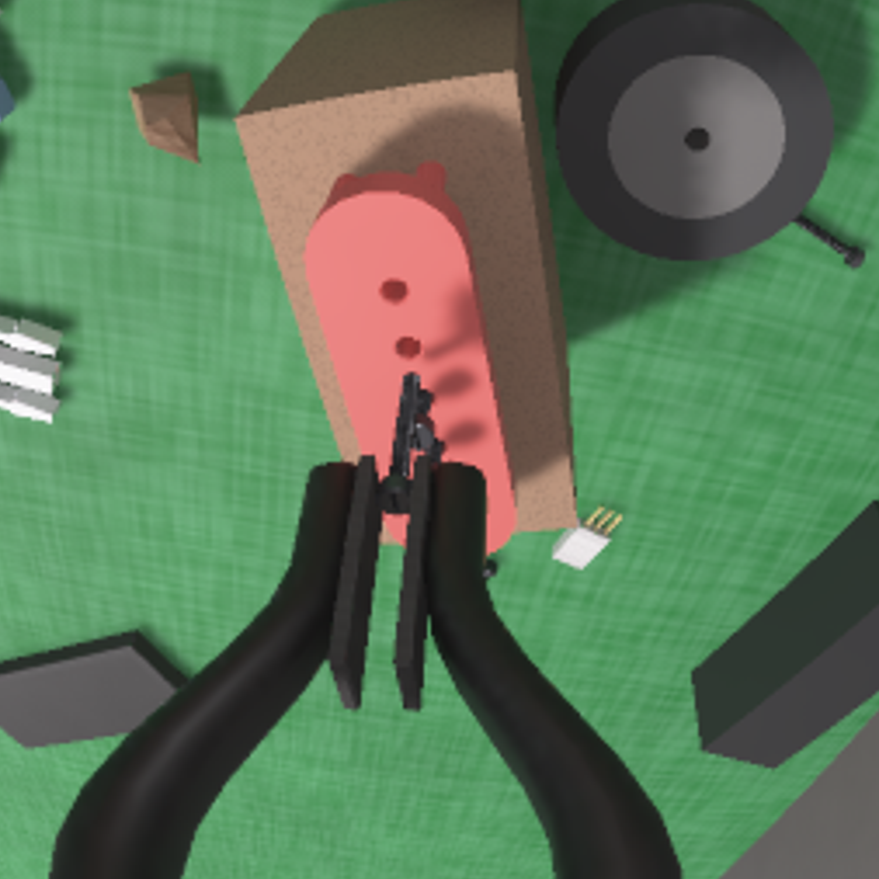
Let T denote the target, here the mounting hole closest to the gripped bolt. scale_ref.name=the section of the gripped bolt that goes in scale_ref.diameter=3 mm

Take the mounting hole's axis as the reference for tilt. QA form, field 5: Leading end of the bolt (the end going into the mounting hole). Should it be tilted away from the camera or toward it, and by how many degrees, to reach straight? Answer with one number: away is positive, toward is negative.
5°
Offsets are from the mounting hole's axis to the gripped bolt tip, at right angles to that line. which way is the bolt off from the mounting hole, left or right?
right
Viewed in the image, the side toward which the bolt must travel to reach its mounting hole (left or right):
Left
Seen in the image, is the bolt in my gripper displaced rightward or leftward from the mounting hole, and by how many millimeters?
Rightward, 1.3 mm
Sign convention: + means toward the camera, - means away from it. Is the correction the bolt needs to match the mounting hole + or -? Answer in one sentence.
The correction is +.
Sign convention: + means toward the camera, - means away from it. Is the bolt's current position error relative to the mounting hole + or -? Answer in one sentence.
The error is -.
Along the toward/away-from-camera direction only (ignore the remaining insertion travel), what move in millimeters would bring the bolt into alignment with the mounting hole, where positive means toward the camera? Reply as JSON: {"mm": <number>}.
{"mm": 2.8}
